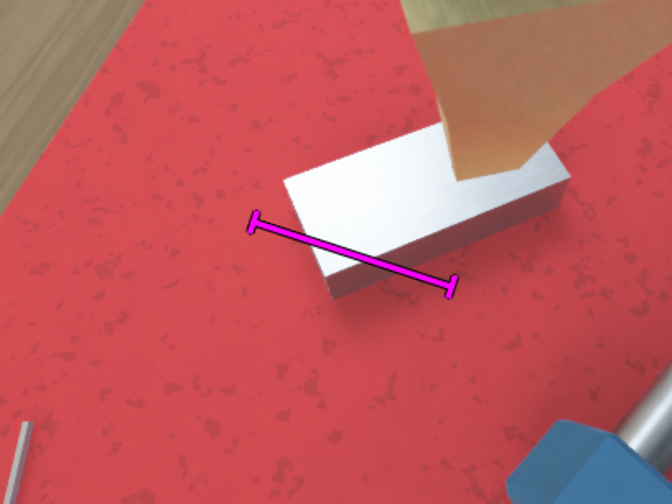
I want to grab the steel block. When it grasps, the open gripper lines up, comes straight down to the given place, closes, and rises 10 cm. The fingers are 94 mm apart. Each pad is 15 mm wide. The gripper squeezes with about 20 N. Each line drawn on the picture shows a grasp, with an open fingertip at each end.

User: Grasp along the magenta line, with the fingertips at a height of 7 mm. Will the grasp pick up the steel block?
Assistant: No.
